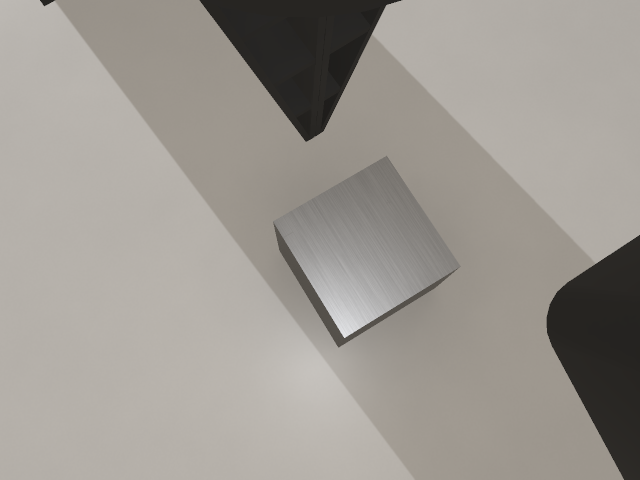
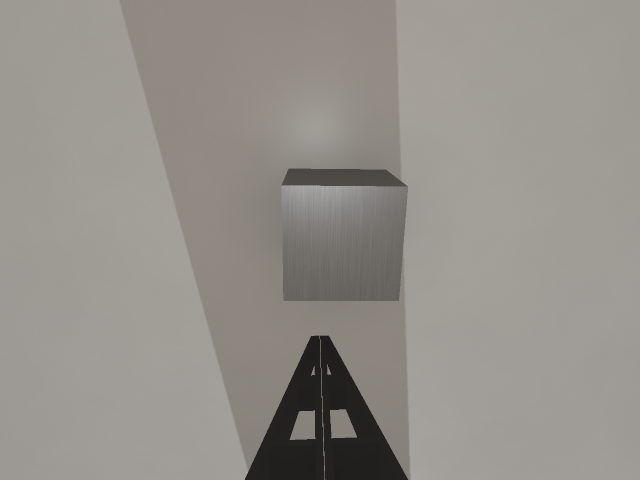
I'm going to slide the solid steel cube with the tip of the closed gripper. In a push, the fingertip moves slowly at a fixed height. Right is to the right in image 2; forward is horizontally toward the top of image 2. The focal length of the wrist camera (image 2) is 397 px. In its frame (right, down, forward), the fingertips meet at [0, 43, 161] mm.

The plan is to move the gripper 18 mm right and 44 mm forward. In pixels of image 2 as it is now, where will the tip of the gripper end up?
[367, 244]

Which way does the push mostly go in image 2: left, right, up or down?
up

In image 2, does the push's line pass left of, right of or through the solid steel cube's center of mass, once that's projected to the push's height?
Right of it

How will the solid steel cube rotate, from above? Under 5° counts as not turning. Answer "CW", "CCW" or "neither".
CCW
